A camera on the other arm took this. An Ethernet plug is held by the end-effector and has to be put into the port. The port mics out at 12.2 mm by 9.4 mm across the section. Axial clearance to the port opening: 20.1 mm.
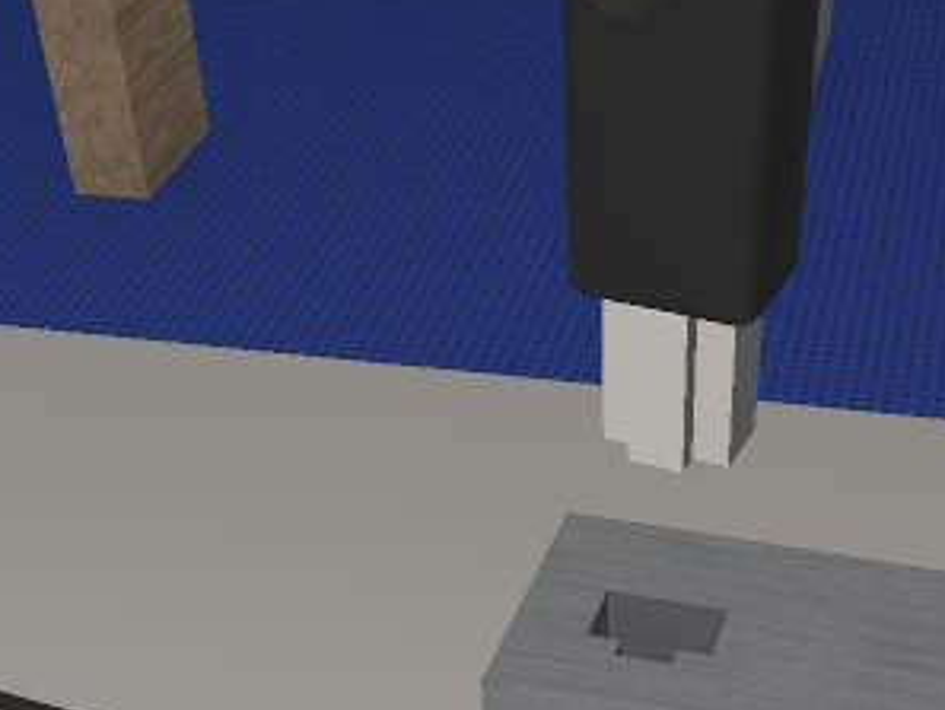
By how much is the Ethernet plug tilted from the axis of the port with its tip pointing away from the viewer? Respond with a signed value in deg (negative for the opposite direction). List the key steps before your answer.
If it were straight, the Ethernet plug would be seen about 58° from end-on
It's seen about 57° from end-on
Its upper end leans 58 - 57 = 1° toward the viewer, so its tip points away from the viewer
=> 1
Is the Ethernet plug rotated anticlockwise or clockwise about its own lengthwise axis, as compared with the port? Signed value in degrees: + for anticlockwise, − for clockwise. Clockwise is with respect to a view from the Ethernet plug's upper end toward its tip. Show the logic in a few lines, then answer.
Across its tip, its midline runs from (618, 421) to (741, 450)
Matched to the port, that would run from (615, 426) to (744, 445)
So it's rolled about 8° clockwise
=> -8
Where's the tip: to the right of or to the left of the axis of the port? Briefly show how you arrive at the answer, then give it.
Tip at (679, 436), port at (658, 622)
Gap along the axis ≈ 20.1 mm
Pushed straight in, it lands at (672, 618)
Its miss has a component of 13.9 px to the right
Scale that way ≈ 10.45 px/mm
Offset = 13.9 / 10.45 = 1.3 mm
=> right
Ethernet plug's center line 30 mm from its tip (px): (689, 94)
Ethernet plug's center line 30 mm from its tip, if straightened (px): (692, 90)
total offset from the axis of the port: 1.5 mm
